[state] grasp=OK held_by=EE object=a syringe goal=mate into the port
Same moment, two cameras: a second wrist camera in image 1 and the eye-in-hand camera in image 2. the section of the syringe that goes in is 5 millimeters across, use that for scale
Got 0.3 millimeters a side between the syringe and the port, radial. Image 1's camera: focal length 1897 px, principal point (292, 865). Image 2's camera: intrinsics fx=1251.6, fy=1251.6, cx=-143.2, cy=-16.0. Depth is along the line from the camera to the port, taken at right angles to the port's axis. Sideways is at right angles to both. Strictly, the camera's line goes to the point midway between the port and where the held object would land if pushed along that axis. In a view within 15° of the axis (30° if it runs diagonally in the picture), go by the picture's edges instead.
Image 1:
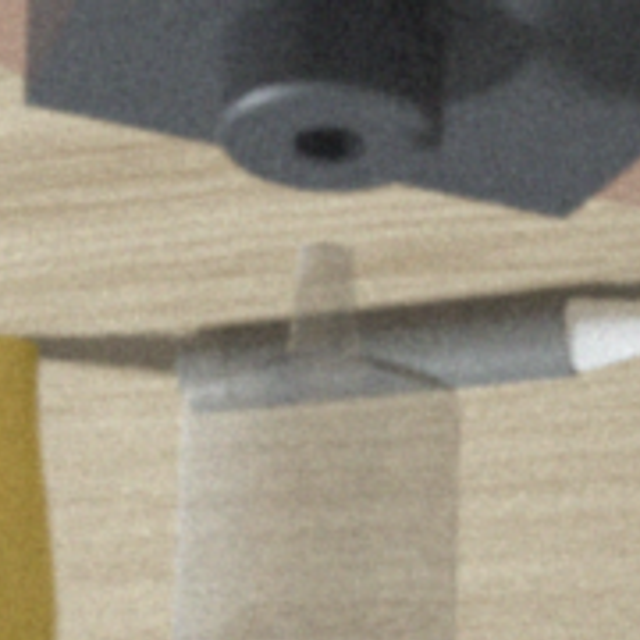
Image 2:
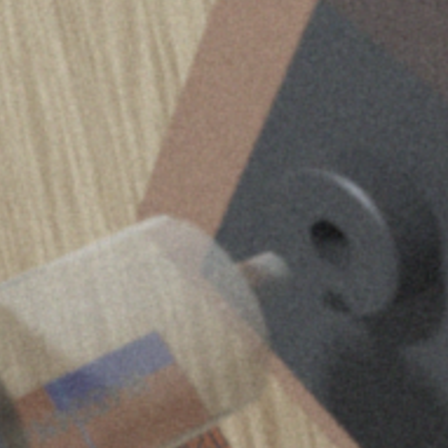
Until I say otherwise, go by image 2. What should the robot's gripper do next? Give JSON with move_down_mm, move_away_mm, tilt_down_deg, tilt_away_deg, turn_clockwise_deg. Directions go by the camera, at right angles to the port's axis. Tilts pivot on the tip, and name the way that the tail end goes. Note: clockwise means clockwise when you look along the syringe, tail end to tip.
{"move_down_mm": -0.1, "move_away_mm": 0.1, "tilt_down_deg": 0, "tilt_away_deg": 0, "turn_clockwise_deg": 0}
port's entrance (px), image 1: (329, 145)
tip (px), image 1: (326, 252)
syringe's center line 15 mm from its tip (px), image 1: (320, 450)
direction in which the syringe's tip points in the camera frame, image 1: [0.03, -0.99, 0.10]
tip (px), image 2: (276, 272)
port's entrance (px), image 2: (330, 243)
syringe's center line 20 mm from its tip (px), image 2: (130, 343)
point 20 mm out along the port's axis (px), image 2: (192, 311)
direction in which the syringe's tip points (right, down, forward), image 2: [0.87, -0.25, 0.43]
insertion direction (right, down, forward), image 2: [0.87, -0.25, 0.43]
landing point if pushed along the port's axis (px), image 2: (331, 244)
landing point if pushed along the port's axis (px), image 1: (330, 143)
